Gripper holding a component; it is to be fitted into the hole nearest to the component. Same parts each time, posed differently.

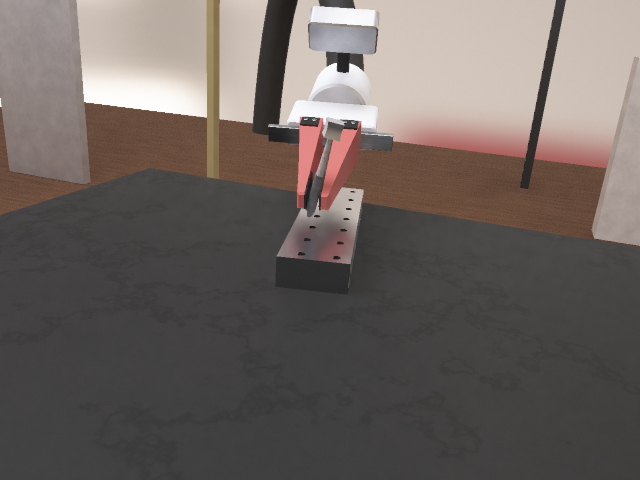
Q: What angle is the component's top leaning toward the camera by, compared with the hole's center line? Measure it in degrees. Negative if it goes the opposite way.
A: 2
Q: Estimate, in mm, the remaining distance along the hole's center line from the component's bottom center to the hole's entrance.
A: 9.9 mm

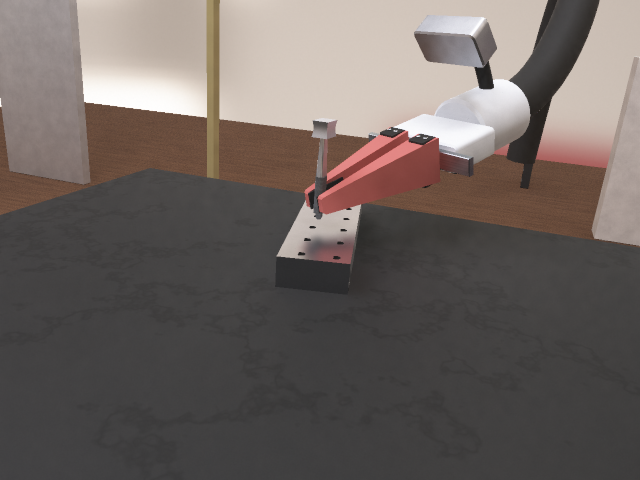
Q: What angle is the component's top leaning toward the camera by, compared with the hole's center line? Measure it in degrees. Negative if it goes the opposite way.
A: 0
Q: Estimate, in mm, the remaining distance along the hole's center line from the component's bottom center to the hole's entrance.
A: 7.6 mm

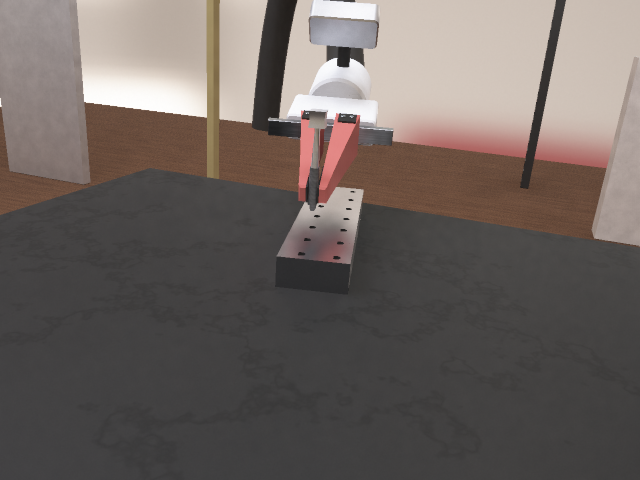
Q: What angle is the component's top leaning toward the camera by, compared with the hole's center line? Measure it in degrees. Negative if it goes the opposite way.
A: -1
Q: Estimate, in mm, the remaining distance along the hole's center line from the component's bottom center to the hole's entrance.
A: 14.9 mm

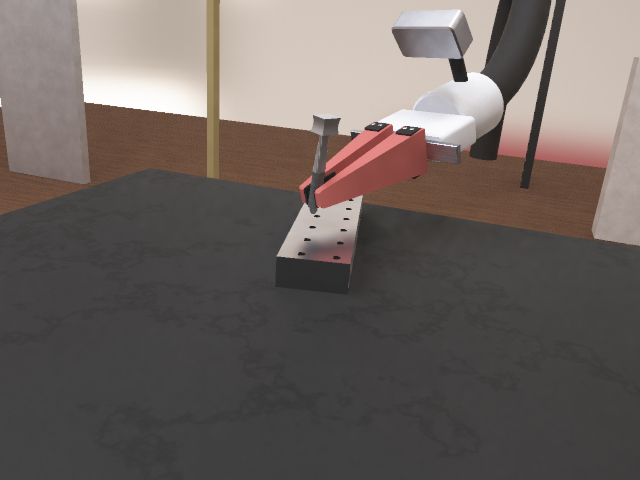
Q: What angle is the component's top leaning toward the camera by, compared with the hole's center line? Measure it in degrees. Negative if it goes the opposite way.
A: 4
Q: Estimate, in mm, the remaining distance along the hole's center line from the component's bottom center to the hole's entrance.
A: 11.7 mm

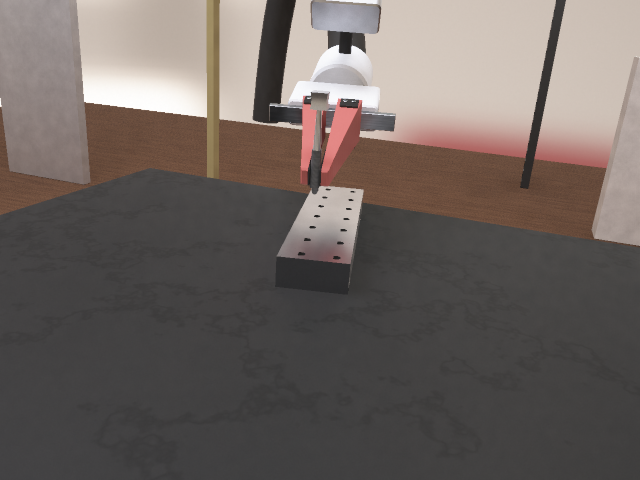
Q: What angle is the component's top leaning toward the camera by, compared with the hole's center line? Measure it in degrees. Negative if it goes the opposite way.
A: 0
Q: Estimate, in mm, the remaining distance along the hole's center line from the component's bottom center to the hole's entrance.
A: 28.8 mm

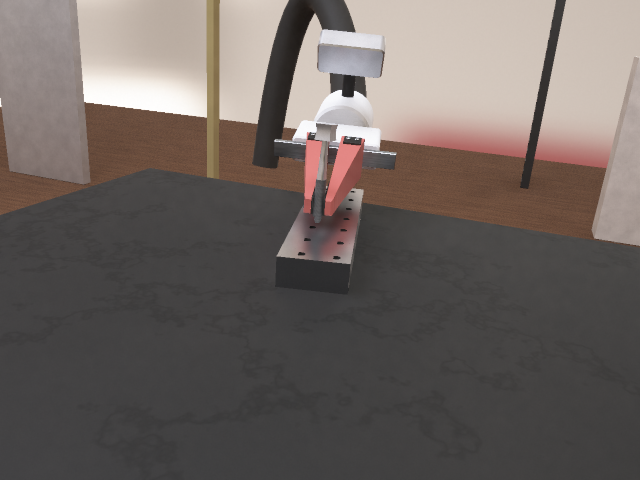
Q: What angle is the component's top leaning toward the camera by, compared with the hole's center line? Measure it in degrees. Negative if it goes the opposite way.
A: -6
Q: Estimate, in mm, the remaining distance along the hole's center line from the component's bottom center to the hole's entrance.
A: 4.0 mm

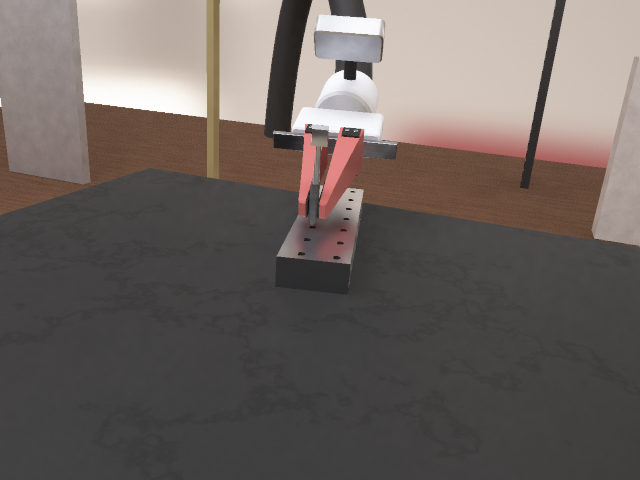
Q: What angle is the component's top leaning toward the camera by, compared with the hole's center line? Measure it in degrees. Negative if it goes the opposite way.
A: 2
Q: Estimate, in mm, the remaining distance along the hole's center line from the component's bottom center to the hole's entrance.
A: 2.6 mm

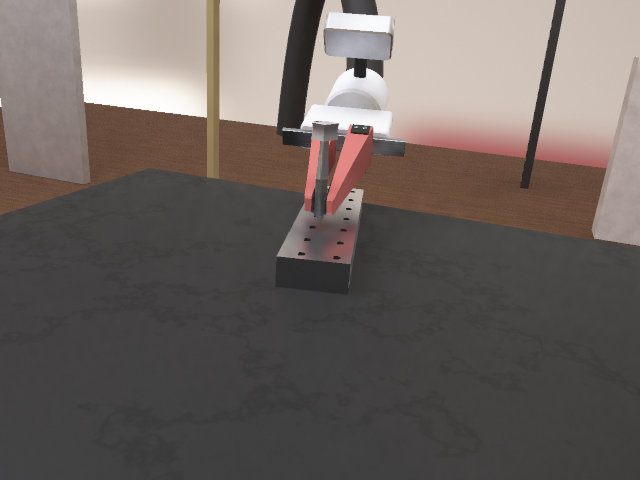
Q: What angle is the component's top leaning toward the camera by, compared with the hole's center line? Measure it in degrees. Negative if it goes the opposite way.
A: 0
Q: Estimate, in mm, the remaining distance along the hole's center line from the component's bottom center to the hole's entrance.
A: 5.2 mm
